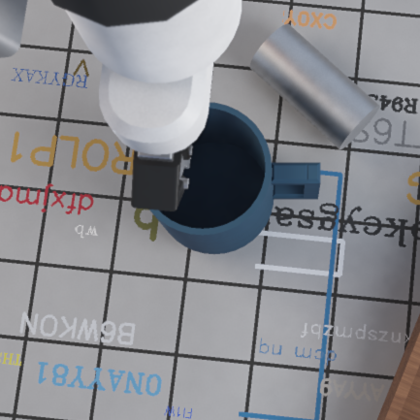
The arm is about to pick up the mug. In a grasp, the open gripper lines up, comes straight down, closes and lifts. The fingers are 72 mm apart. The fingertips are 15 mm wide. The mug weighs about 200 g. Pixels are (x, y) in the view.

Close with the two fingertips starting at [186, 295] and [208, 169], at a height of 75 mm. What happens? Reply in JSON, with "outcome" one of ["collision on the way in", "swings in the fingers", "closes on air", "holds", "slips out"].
{"outcome": "holds"}
